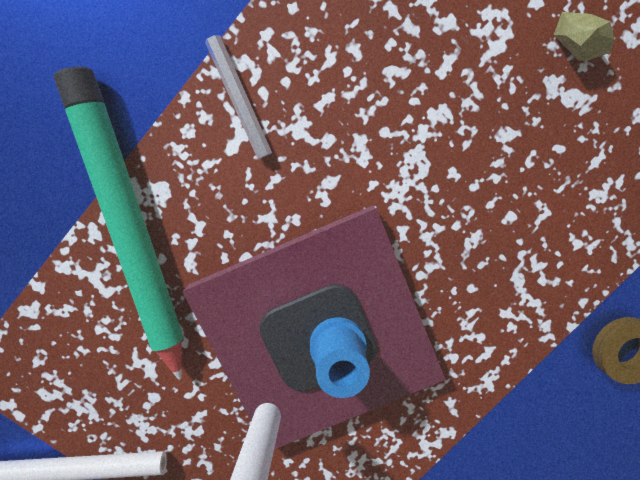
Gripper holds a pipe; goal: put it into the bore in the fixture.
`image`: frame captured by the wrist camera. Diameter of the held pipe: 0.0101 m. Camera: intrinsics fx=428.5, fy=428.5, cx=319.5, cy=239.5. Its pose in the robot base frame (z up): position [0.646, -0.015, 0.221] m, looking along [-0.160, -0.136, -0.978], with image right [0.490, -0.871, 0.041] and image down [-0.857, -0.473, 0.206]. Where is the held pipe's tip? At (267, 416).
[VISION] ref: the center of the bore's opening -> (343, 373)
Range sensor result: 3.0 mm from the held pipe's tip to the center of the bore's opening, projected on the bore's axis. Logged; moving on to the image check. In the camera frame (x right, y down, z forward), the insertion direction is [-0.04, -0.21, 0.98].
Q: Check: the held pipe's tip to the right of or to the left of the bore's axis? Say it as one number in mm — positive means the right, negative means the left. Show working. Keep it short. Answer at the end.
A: Tip at (267, 416), bore at (343, 373)
Gap along the axis ≈ 3.0 mm
Pushed straight in, it lands at (268, 411)
Its miss has a component of 75.3 px to the left
Scale that way ≈ 2.62 px/mm
Offset = 75.3 / 2.62 = 28.7 mm
=> -28.7
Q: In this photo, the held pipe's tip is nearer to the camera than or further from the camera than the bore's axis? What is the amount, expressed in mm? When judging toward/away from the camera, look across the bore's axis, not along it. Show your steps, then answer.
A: Tip at (267, 416), bore at (343, 373)
Gap along the axis ≈ 3.0 mm
Pushed straight in, it lands at (268, 411)
Its miss has a component of 35.8 px further from the camera
Scale that way ≈ 2.37 px/mm
Offset = 35.8 / 2.37 = 15.1 mm
=> Further, 15.1 mm
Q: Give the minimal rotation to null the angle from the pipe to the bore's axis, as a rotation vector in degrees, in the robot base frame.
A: [7, -8, 0]
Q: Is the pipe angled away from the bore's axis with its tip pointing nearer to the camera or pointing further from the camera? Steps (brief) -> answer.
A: Tip at (267, 416)
30 mm back along its center line: (255, 459)
If it were straight, that would be at (259, 475)
The difference has a component of 15.0 px nearer to the camera
At about 2.83 px/mm, that's 15.0 / 2.83 = 5.3 mm
Its tail end leans asin(5.3 / 30) = 10° that way, so its tip points further from the camera
=> Further
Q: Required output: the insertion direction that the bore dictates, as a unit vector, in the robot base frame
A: [0.00, 0.00, -1.00]
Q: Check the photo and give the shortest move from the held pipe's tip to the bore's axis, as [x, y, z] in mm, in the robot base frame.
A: [27.3, -17.5, 0.0]
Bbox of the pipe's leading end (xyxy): [254, 403, 280, 429]
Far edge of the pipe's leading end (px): (267, 429)
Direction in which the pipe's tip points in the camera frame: [0.00, -0.03, 1.00]
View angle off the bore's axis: 30 deg
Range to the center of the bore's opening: 17.0 cm
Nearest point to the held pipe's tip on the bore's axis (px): (343, 377)
